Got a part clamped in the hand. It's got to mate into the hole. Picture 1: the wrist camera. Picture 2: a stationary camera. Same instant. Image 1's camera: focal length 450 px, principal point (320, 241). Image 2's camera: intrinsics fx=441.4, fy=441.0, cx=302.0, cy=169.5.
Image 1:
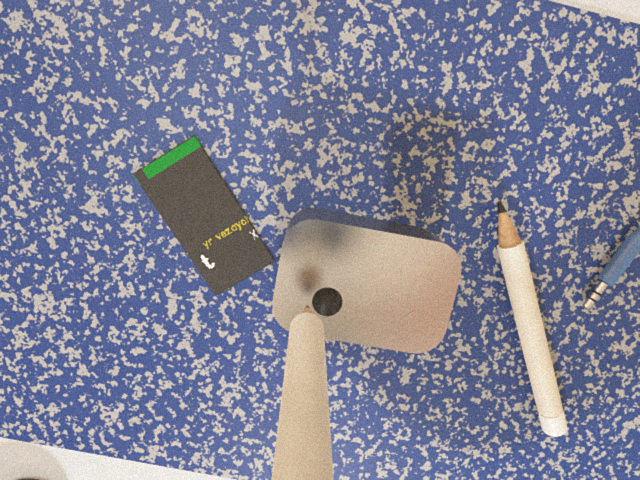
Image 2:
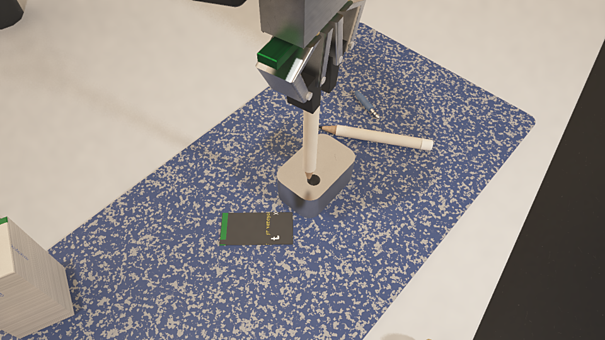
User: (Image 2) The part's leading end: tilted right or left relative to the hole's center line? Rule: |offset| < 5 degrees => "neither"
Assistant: neither

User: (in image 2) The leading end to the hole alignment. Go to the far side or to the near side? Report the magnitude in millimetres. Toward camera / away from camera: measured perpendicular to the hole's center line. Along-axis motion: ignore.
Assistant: far side, 6.2 mm

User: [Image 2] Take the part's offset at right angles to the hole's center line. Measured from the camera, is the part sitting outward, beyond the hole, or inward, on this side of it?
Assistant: Inward

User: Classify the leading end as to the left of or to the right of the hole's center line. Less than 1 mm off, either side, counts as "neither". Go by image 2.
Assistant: left
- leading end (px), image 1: (307, 306)
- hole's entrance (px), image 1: (327, 301)
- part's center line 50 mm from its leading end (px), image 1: (305, 376)
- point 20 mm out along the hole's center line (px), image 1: (329, 322)
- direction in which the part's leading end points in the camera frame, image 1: [-0.02, -0.21, 0.98]
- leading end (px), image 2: (308, 180)
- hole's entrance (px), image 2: (313, 179)
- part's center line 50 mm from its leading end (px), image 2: (310, 143)
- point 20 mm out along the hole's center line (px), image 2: (314, 166)
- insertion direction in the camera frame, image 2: [-0.01, 0.57, 0.82]
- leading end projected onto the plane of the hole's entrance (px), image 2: (308, 185)
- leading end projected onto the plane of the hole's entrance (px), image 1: (307, 299)

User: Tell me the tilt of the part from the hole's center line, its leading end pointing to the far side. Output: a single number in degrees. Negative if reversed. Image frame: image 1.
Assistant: 0
